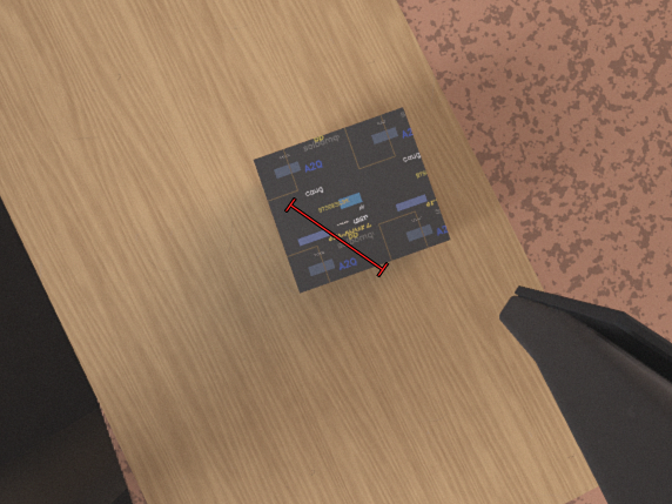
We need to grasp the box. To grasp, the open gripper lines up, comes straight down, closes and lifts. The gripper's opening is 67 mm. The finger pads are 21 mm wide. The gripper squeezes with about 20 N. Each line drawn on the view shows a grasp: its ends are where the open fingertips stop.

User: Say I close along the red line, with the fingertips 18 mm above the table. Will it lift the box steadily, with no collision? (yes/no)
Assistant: no
